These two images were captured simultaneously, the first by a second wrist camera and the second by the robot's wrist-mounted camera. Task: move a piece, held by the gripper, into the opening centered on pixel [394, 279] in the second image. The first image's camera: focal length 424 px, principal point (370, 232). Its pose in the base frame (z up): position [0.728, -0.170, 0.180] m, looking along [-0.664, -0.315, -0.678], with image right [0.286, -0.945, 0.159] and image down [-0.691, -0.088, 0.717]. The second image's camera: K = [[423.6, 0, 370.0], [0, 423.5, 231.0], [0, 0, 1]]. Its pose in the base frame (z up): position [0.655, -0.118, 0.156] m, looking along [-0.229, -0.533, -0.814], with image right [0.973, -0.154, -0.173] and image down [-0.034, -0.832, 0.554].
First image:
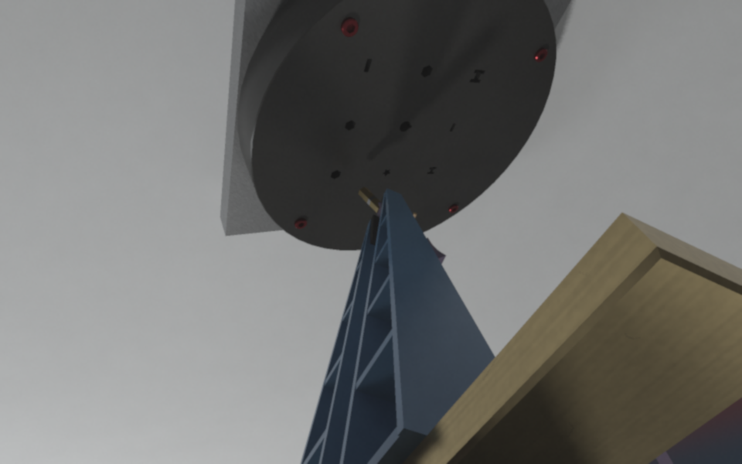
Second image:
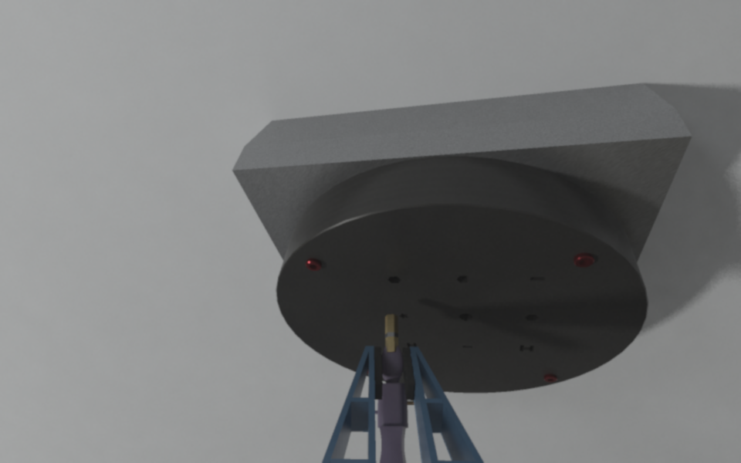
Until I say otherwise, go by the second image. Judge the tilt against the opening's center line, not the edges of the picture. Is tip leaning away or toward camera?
toward

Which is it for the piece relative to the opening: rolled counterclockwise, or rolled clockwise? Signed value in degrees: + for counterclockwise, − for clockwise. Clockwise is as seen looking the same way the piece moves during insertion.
-1

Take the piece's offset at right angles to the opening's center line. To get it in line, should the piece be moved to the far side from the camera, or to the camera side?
To the camera side, 9 mm.

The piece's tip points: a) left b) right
a

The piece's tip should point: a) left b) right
b
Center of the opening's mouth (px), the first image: (335, 174)
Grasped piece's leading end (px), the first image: (362, 190)
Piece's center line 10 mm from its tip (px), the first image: (377, 206)
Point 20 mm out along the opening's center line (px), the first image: (355, 209)
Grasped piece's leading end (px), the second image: (391, 316)
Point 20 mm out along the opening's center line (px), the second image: (388, 334)
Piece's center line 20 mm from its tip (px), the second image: (392, 378)
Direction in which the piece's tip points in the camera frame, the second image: [0.01, -0.86, 0.51]
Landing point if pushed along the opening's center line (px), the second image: (393, 294)
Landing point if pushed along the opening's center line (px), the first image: (354, 176)
